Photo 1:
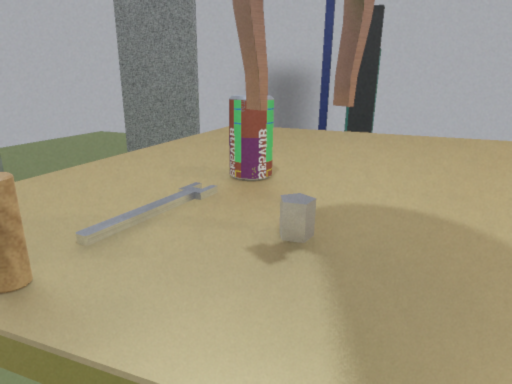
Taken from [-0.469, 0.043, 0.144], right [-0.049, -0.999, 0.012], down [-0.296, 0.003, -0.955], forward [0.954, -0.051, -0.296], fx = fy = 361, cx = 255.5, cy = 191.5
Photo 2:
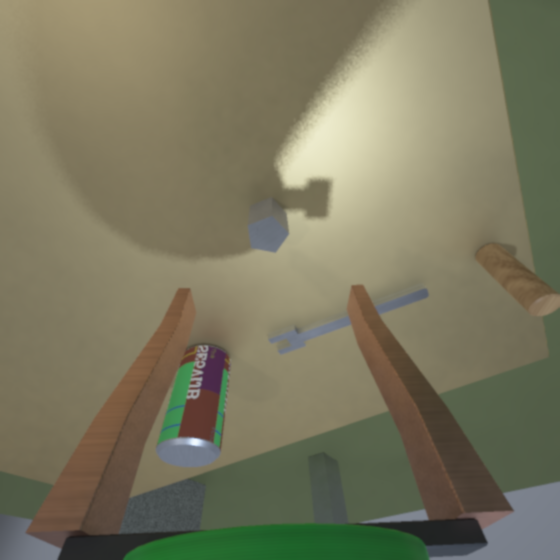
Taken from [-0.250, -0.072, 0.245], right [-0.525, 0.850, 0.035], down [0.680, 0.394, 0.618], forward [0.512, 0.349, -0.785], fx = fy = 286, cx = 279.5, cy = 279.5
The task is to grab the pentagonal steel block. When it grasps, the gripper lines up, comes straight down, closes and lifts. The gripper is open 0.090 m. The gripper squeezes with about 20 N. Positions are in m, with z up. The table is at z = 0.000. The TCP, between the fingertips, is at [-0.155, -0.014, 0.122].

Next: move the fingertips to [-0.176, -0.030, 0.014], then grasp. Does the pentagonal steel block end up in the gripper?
No.
